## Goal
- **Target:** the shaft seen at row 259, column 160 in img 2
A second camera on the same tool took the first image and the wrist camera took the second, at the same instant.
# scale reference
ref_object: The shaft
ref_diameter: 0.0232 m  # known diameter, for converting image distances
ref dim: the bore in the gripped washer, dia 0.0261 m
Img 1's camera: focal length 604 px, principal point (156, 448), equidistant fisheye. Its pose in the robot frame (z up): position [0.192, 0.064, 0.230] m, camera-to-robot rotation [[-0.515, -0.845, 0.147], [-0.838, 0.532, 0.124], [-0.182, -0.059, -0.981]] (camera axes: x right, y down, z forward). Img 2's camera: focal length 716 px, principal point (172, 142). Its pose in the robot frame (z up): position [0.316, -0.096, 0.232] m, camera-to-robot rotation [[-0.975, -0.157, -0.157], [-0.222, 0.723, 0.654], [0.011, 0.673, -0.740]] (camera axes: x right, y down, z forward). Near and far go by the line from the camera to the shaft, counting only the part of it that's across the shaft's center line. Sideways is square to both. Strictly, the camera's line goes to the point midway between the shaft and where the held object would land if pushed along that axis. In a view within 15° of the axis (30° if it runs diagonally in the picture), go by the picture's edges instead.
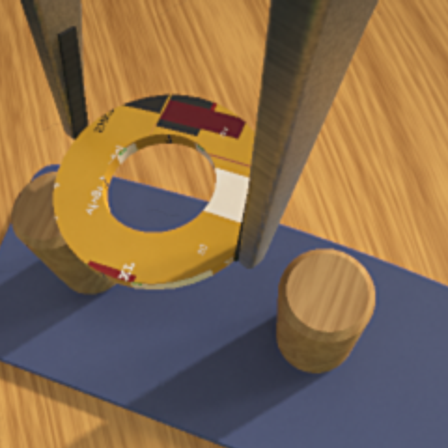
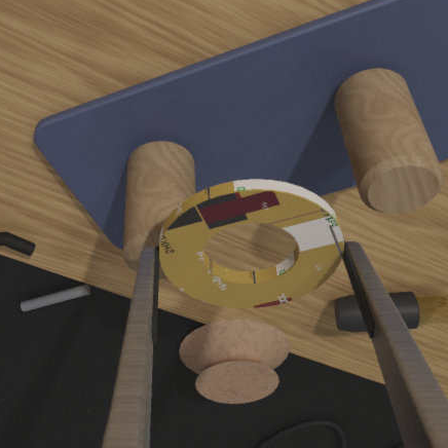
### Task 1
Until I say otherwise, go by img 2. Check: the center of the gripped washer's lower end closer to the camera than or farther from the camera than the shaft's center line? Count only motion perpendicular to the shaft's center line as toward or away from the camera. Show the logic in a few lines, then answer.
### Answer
Img 2: leading end at (249, 242), shaft at (160, 259)
Img 1: leading end at (162, 189), shaft at (49, 206)
Let g be the gap along the axis, d the offset away from img 2's camera, and s the offset to the right in img 2
s ≈ 25.9 mm
In img 2 it looks -4.8 mm out along the axis: 0.78 g + 0.62 d - 0.05 s = -4.8
In img 1 it looks 22.7 mm across the axis (right is positive): -0.98 d + 0.19 s = 22.7
Solving: g = 9.9 mm, d = -18.1 mm
=> Closer

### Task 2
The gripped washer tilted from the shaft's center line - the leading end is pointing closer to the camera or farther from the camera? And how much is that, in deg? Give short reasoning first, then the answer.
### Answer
If it were straight, the gripped washer would be seen about 51° from end-on
It's seen about 50° from end-on
Its tail end leans 51 - 50 = 1° closer to the camera, so its leading end points farther from the camera
=> Farther, 1°
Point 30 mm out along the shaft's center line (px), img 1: (2, 149)
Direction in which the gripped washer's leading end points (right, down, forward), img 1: [0.19, 0.07, 0.98]
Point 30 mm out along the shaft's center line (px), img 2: (160, 347)
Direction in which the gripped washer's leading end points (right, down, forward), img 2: [0.00, -0.67, 0.74]
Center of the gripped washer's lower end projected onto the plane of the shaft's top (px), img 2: (246, 215)
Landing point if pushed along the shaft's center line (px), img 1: (168, 207)
